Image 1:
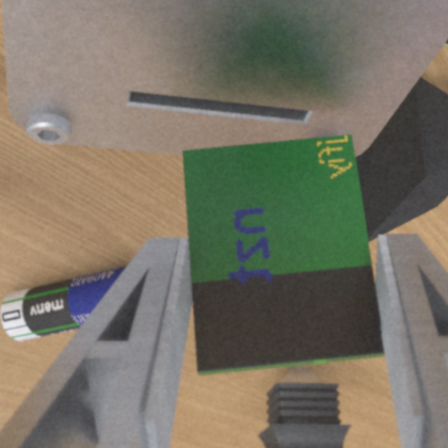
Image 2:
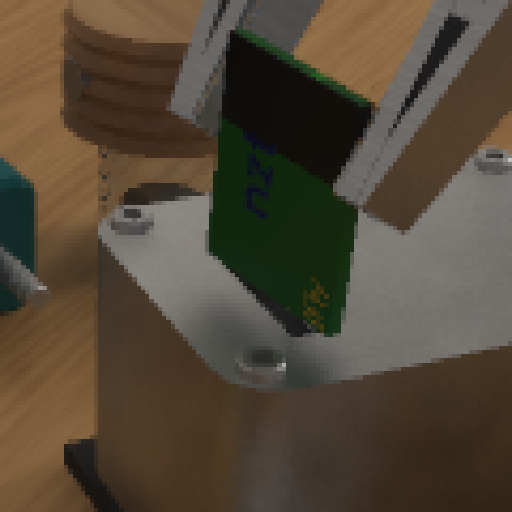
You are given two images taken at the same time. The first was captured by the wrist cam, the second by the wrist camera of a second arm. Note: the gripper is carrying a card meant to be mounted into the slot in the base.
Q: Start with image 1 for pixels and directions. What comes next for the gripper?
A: Tilt the card's tail end 4° to the left, pivoting on its leading end. Twist it 15° clockwise, as seen from its tail end. Shift the card 6.5 mm to the left and 3.9 mm nearer to the camera. Then guide it straight in.
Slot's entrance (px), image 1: [220, 108]
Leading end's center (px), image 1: [267, 145]
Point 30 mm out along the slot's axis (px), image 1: [220, 315]
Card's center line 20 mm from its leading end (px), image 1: [282, 276]
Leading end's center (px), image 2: [271, 292]
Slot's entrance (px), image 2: [262, 289]
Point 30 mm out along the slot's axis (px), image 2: [274, 78]
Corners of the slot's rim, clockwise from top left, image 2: [212, 249], [232, 246], [315, 331], [294, 335]
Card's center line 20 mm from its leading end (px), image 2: [288, 153]
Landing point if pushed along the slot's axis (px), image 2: [269, 317]
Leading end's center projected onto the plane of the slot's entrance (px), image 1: [266, 122]
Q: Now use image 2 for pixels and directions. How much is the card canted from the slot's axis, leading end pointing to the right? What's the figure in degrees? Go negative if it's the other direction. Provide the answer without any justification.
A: -3
